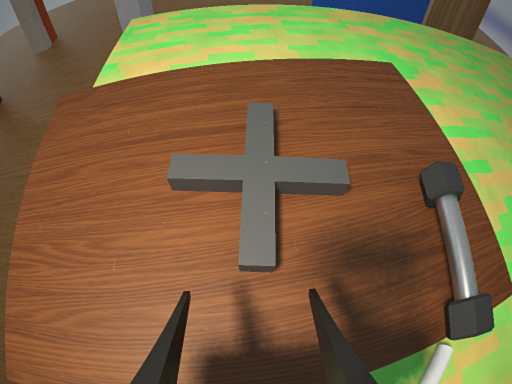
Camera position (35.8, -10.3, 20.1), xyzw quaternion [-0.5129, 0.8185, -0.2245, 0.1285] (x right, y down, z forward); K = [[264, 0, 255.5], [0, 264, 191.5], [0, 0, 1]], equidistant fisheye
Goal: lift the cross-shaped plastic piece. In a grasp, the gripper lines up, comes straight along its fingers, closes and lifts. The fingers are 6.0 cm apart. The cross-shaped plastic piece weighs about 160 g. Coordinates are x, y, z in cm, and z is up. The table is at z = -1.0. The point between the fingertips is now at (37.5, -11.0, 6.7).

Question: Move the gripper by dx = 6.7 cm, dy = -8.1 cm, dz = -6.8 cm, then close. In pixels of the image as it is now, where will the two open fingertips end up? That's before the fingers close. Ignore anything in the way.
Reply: (266, 195) and (332, 194)

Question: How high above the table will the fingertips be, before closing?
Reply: 0.9 cm

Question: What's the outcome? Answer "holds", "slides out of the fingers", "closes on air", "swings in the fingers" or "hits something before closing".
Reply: hits something before closing
